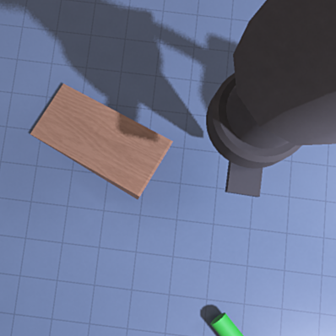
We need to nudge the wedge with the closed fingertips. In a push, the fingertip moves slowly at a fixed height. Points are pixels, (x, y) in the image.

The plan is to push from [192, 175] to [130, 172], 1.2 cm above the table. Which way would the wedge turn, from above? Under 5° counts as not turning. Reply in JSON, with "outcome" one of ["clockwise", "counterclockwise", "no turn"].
{"outcome": "clockwise"}
